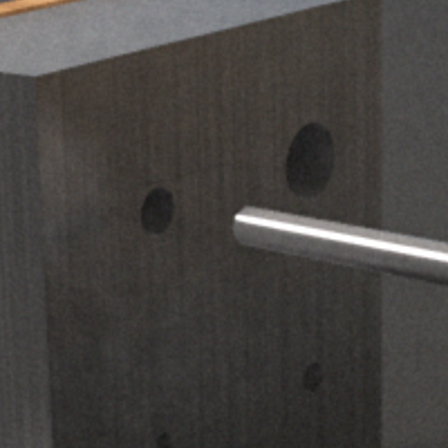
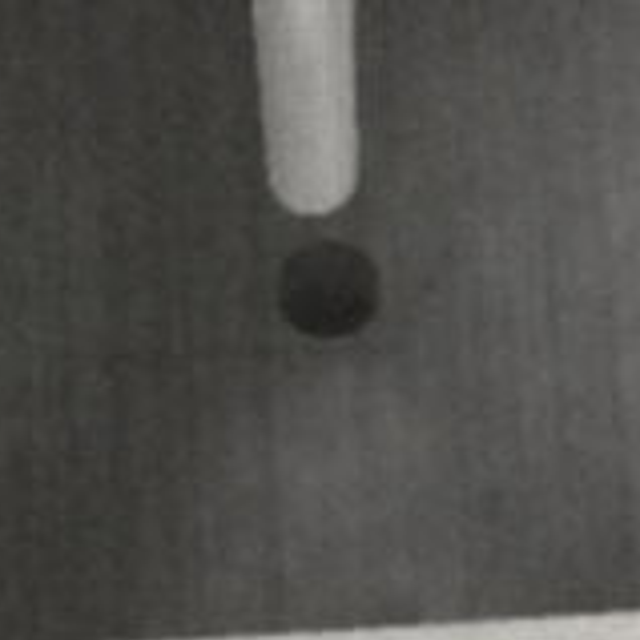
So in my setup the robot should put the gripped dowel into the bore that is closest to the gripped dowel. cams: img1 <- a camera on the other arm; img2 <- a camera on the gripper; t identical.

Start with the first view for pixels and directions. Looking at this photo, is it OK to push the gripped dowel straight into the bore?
Yes. It's lined up and straight, so slide it straight in.
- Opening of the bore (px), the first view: [157, 211]
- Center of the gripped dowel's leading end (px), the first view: [243, 224]
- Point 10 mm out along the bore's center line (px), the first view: [222, 224]
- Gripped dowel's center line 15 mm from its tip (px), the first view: [352, 246]
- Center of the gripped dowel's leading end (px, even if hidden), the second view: [313, 179]
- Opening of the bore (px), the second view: [327, 288]
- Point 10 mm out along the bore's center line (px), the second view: [323, 200]
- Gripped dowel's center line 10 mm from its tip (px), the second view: [306, 72]
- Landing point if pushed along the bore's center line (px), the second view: [319, 293]
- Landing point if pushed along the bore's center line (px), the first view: [160, 208]
